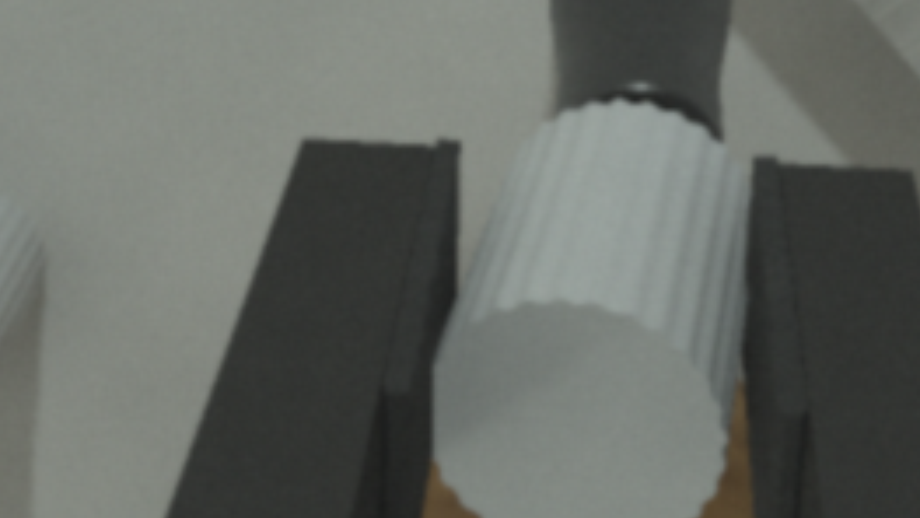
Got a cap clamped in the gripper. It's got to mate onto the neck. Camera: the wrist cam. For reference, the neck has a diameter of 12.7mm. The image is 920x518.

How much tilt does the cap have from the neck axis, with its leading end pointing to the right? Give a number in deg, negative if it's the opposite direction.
+7.1
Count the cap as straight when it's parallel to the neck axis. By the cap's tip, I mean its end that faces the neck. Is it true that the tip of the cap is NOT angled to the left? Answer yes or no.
yes
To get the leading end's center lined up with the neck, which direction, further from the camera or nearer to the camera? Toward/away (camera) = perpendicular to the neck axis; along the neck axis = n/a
Further
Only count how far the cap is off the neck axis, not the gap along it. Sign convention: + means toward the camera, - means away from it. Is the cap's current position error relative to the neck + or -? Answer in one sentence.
The error is +.
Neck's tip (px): [637, 164]
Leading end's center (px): [628, 216]
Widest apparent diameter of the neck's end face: 176 px
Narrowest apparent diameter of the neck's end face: 155 px
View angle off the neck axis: 29.2°
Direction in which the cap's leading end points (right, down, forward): [0.16, -0.34, 0.93]
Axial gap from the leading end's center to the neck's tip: 8.6 mm
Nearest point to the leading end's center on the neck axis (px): [636, 227]
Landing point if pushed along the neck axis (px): [629, 154]
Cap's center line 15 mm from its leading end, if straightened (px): [624, 345]
